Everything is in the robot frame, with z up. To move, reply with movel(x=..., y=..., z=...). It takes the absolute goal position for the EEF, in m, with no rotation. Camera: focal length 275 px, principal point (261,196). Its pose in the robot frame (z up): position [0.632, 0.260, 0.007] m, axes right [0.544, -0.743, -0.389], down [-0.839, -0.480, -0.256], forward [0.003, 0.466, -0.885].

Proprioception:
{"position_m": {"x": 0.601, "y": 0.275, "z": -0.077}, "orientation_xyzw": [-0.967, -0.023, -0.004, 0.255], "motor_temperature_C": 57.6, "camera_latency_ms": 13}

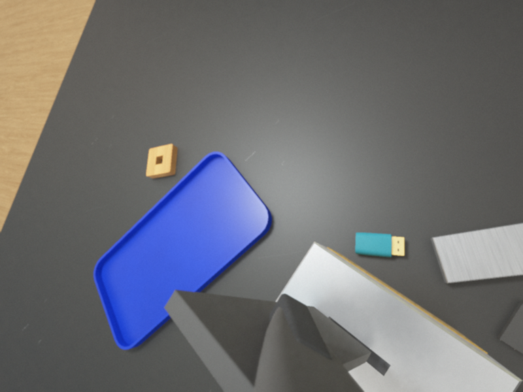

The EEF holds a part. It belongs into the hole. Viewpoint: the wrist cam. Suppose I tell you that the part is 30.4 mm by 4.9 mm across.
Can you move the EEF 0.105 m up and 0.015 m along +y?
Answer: movel(x=0.601, y=0.290, z=0.028)
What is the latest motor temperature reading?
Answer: 57.6 C
